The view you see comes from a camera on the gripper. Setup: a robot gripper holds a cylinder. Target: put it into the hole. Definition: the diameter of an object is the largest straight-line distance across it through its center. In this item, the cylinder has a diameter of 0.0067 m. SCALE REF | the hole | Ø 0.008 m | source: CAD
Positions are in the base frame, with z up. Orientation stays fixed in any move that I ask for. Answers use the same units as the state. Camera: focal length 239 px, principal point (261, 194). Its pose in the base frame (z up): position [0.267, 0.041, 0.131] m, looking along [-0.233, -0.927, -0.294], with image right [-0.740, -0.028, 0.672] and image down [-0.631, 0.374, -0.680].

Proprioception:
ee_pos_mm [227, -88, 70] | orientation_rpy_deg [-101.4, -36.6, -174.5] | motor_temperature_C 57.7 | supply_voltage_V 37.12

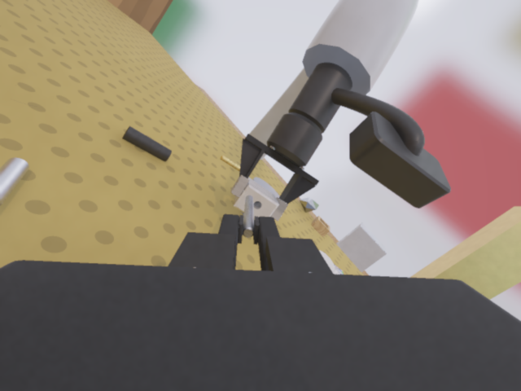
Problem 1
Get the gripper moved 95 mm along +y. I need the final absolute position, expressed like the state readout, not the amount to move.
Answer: [227, 7, 70]
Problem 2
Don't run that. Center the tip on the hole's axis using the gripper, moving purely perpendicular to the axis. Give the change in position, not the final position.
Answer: [-14, 1, -4]
